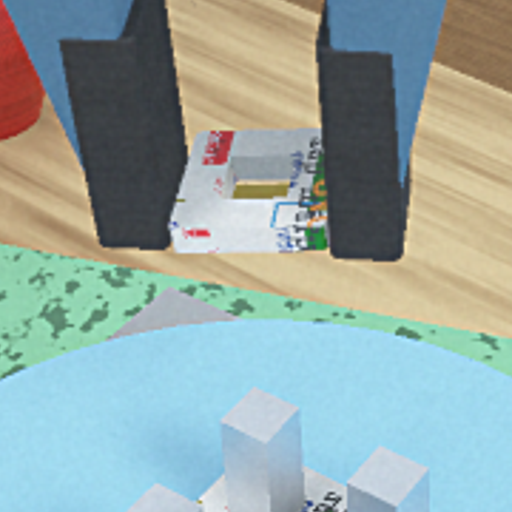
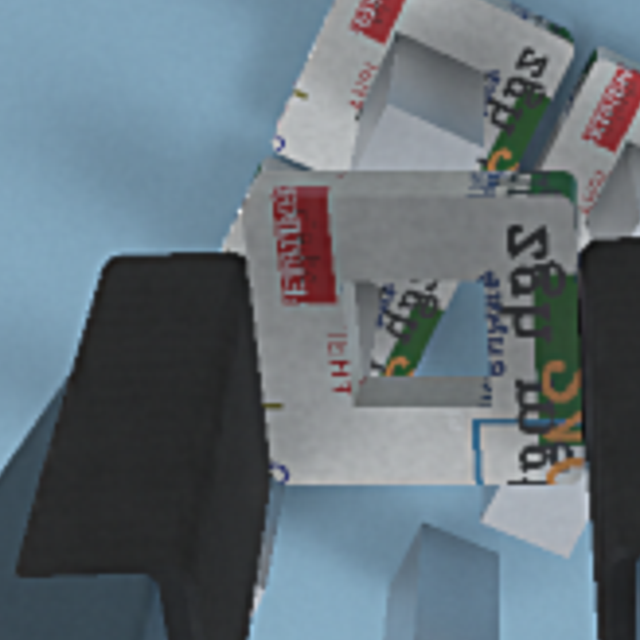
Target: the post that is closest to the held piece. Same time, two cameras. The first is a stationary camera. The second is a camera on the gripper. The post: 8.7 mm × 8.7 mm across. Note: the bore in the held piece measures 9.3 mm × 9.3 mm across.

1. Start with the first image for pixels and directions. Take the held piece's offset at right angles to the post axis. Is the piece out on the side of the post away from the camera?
Yes
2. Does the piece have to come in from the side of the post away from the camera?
Yes
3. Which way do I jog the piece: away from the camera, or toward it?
toward
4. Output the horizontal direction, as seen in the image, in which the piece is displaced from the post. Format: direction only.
right
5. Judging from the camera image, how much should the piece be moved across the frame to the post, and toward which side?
2.9 mm toward the left
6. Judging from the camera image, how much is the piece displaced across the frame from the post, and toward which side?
2.9 mm toward the right
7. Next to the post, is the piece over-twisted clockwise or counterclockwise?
counterclockwise
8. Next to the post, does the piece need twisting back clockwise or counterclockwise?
clockwise
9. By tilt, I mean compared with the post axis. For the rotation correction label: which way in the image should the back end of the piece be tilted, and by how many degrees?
Right, 5.6°
